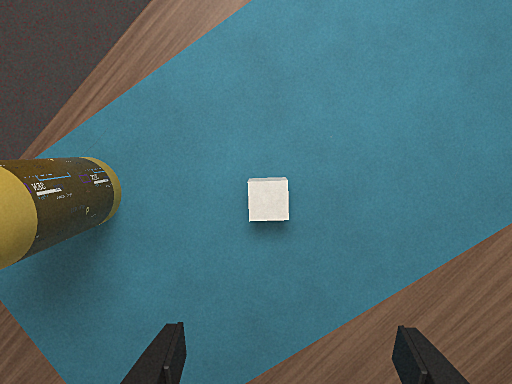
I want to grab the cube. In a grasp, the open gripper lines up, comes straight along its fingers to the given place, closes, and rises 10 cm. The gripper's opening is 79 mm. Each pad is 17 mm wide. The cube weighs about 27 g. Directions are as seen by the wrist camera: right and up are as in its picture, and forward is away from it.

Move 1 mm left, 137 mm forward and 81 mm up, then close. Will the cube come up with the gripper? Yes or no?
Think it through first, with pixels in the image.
Open fingertips: (220, 160) and (320, 160)
Their height above the table: 24 mm
Way in: clear.
Between the pads: nothing. They close 5 mm to the side of it.
Answer: No

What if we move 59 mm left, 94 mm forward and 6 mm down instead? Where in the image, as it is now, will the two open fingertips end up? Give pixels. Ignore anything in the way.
(126, 285) and (245, 286)

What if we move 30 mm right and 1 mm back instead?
(264, 339) and (477, 343)

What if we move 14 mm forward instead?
(192, 323) and (380, 326)

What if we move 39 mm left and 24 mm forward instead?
(110, 314) and (285, 317)

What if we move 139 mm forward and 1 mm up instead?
(222, 260) and (321, 261)

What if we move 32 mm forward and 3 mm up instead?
(199, 301) and (366, 303)

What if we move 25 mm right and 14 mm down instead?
(249, 374) and (459, 379)
